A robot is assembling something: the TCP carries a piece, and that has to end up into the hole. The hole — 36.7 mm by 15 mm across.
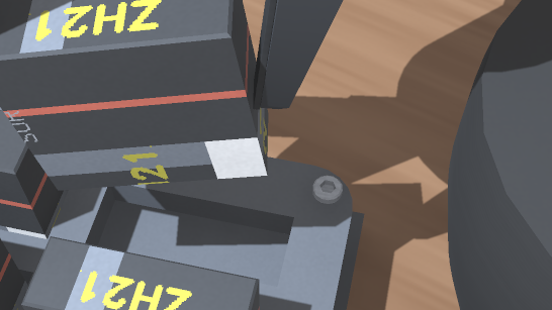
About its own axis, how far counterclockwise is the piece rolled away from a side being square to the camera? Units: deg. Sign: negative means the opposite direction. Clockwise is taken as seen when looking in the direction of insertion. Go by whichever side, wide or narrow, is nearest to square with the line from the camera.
-24
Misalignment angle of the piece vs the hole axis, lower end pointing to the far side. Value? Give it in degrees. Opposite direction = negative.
-2
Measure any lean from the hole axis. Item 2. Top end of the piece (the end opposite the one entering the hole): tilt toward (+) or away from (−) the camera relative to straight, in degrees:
-2°
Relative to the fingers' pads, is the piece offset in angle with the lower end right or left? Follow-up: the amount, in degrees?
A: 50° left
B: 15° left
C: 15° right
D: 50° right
C
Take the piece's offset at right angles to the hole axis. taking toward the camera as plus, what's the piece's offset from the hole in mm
-1.6 mm
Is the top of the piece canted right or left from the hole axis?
Left
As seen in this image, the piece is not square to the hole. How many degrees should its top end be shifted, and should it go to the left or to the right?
9 degrees, to the right
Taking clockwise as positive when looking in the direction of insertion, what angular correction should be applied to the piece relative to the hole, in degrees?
12°
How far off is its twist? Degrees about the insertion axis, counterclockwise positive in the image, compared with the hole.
+12
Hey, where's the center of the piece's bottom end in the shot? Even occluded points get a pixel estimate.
(164, 153)
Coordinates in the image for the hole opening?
(190, 231)
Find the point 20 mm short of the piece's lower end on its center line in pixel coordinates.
(127, 69)
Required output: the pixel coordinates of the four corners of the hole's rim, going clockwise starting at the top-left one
(109, 181), (294, 217), (277, 286), (83, 246)
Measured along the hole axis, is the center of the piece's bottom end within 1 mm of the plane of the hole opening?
No
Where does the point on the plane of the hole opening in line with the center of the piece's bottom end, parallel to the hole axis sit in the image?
(177, 226)
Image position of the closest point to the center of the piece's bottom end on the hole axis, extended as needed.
(178, 159)
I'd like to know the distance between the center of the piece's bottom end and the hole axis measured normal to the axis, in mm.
2.7
